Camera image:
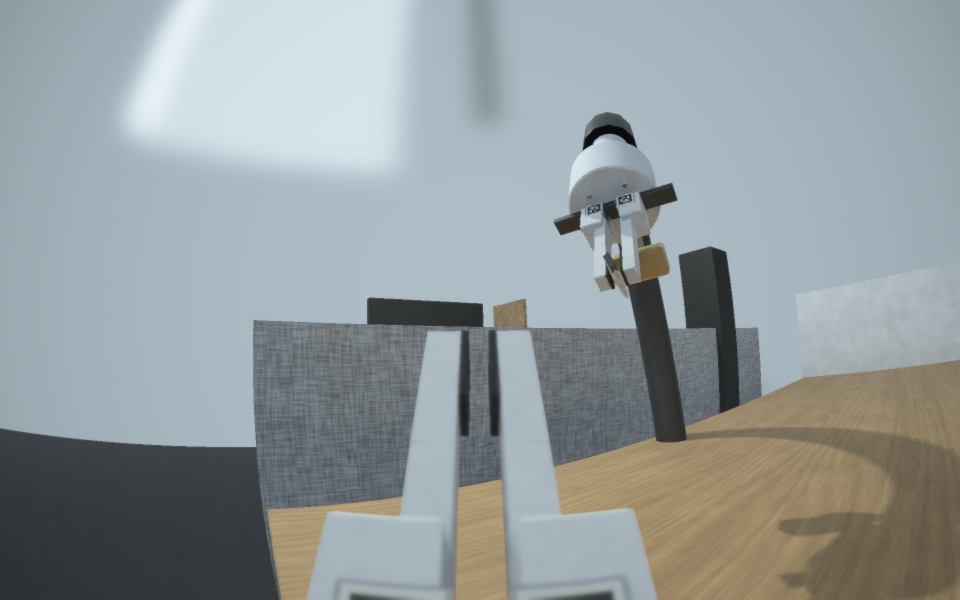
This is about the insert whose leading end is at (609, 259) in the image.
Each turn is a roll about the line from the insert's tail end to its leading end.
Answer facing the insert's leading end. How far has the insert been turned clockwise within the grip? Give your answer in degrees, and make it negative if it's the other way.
-19
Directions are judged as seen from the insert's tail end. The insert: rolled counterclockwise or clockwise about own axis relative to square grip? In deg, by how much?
19 deg clockwise
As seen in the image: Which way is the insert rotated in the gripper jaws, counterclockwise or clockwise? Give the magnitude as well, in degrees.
19 deg counterclockwise
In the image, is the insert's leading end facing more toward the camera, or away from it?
Toward
